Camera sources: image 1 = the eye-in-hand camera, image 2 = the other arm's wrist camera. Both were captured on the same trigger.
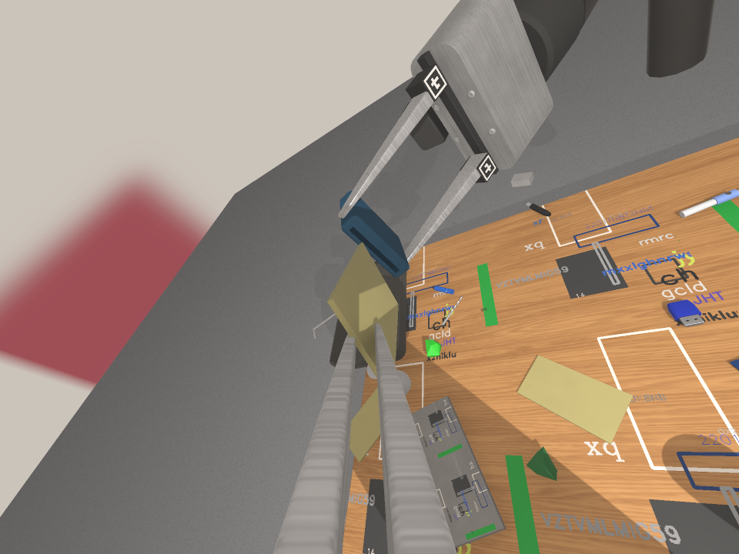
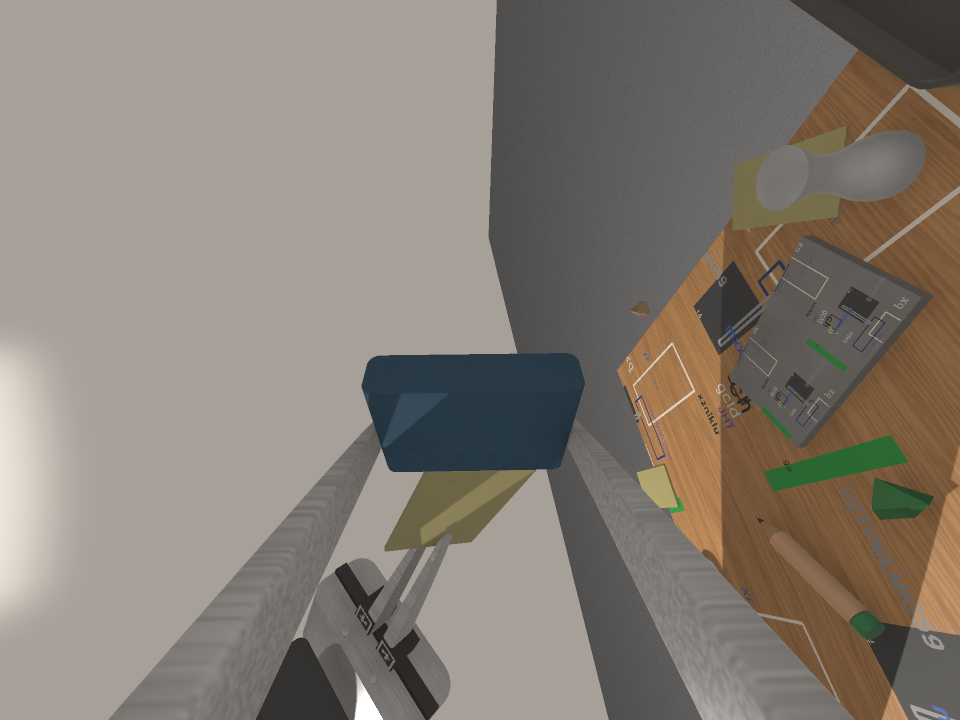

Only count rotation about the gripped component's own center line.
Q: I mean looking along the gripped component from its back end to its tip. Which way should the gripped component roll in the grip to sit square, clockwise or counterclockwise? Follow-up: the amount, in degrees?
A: Clockwise, 30 degrees
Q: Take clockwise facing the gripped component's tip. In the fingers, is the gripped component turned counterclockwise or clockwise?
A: Clockwise
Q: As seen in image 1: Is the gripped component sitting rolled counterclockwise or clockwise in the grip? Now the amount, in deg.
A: Counterclockwise, 30 degrees
